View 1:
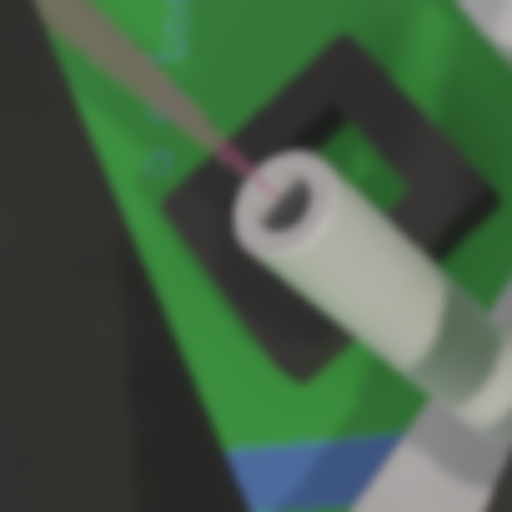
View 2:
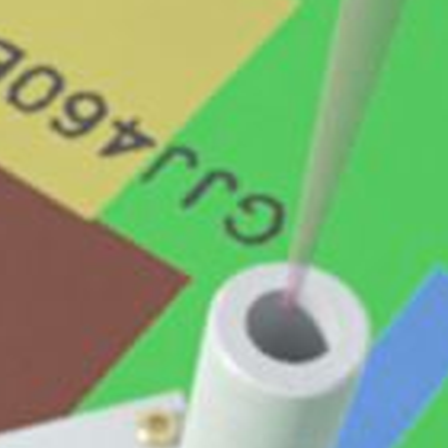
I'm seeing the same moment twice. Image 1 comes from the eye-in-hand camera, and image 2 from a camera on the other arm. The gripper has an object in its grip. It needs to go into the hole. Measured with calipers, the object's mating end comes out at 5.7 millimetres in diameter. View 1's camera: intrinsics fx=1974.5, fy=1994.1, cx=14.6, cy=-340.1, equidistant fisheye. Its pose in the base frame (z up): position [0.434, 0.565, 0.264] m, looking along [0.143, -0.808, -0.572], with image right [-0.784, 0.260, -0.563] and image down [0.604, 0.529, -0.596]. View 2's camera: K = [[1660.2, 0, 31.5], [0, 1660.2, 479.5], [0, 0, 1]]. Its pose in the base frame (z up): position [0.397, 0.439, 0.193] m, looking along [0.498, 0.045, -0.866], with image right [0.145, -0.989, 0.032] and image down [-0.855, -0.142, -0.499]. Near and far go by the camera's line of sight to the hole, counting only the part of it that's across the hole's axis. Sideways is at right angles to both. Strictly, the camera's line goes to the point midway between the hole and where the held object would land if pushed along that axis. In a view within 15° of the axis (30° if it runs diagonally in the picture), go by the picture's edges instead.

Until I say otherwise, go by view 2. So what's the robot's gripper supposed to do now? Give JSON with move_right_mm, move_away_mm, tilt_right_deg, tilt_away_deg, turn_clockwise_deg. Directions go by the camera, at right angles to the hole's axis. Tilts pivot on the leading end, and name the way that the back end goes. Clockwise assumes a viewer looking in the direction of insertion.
{"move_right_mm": 0.7, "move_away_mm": 0.5, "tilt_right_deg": 0, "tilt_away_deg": 0, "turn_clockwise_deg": 0}
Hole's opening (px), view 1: (283, 203)
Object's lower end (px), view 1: (274, 193)
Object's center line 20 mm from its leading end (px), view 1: (185, 116)
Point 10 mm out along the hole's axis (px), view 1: (241, 166)
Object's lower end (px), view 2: (288, 303)
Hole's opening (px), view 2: (290, 325)
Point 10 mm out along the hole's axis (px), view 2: (312, 250)
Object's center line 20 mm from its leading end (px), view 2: (336, 132)
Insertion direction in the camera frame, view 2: [-0.03, 0.50, 0.87]
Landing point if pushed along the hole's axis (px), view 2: (281, 328)
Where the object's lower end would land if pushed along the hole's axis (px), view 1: (288, 205)
